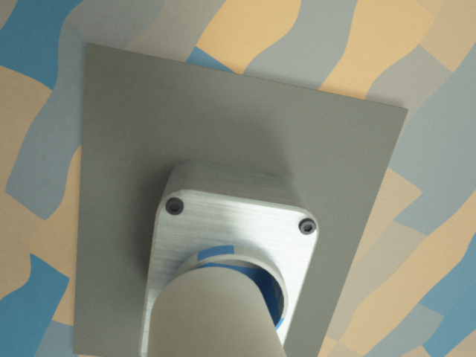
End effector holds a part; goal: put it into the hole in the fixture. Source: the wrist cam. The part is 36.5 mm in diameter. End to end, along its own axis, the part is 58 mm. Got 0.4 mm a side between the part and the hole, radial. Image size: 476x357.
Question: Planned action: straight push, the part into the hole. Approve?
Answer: No. Tilt the part's rear end 7° to the left and 2° further from the camera, pivoting on its tip. Move the part 6.4 mm to the right. Then push it straight in.

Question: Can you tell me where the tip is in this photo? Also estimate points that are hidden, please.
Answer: (209, 317)

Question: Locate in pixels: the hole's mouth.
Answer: (228, 307)

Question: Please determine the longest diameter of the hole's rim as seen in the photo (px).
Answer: 112 px

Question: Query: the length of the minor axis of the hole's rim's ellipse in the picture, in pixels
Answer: 90 px

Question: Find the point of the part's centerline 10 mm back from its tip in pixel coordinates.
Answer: (212, 340)

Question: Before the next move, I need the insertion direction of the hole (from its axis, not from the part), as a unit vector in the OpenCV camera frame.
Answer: [-0.06, -0.35, 0.93]

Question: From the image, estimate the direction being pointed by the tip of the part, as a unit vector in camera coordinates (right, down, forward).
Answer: [-0.18, -0.31, 0.93]

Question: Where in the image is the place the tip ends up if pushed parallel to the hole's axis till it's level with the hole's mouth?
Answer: (209, 306)

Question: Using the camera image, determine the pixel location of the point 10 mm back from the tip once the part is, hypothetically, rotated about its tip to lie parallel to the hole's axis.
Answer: (208, 342)

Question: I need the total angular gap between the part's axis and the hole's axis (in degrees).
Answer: 7°
